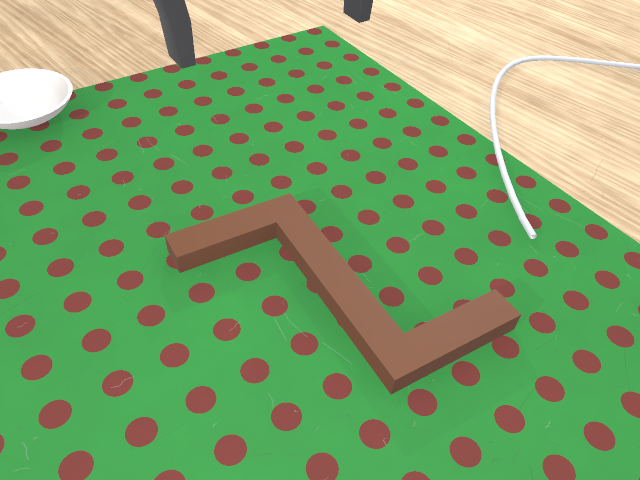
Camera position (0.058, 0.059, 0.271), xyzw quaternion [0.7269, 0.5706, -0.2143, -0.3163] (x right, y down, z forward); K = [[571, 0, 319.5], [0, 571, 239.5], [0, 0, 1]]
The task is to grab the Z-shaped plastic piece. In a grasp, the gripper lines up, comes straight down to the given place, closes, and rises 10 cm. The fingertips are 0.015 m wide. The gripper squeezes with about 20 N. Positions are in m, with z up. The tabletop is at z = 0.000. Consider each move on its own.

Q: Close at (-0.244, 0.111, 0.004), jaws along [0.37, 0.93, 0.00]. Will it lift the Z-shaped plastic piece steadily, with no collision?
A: No

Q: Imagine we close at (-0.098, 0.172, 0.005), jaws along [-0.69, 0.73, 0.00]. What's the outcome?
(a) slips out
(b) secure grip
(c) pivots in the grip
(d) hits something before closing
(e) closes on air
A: b

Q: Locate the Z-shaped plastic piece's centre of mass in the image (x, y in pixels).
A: (334, 280)
